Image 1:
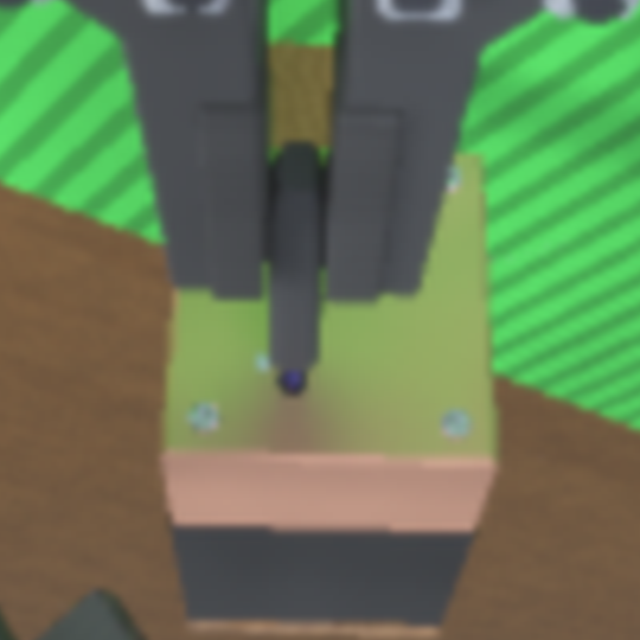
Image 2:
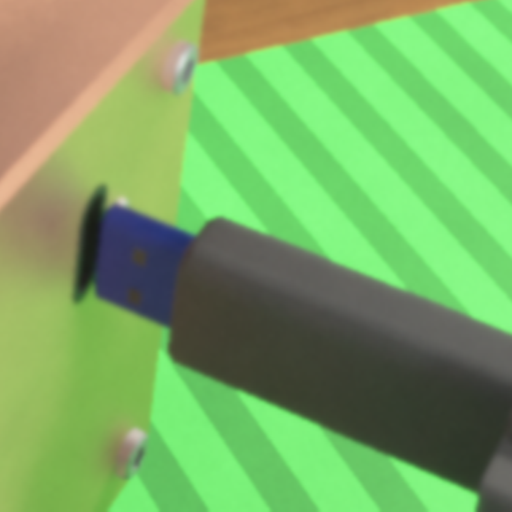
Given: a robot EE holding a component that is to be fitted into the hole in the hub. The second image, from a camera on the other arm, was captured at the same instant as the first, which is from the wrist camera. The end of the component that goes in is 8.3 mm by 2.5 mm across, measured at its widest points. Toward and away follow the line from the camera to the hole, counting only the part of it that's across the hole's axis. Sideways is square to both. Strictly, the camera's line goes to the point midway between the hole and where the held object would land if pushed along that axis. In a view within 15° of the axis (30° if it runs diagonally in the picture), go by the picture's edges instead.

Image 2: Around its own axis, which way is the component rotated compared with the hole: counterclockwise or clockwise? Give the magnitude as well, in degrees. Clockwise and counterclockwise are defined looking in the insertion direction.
0°
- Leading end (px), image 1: (293, 360)
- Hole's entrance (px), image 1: (293, 363)
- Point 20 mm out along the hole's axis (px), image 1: (295, 292)
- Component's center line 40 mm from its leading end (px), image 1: (298, 199)
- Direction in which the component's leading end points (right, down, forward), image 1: [0.01, 0.47, 0.88]
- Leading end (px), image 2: (104, 249)
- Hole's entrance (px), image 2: (89, 243)
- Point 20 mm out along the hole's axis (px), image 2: (345, 351)
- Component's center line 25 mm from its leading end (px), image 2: (429, 386)
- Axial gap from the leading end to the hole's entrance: 1.2 mm
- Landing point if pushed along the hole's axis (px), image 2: (89, 243)
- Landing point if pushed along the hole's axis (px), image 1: (293, 364)
